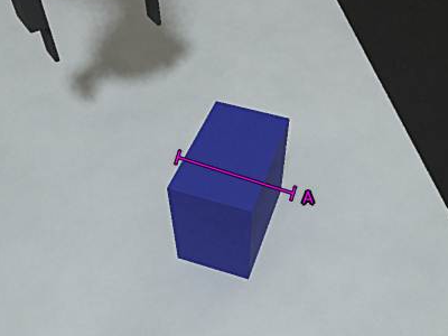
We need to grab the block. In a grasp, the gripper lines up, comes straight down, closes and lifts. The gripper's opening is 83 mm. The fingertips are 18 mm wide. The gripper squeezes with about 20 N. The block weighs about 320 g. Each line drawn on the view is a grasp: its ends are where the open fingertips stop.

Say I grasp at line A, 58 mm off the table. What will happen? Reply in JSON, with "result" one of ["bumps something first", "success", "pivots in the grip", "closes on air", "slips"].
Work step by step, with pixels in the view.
Open fingertips: (177, 157) and (293, 193)
Way in: clear.
The fingers overlap it by 20 mm from their tips.
Width at the pads: 53 mm
Once gripped, the pads press on it head-on.
Weight: about 320 g
Center of mass: (232, 190), 2 mm horizontally from the middle of where it's gripped
The pads can hold that.
Answer: {"result": "success"}
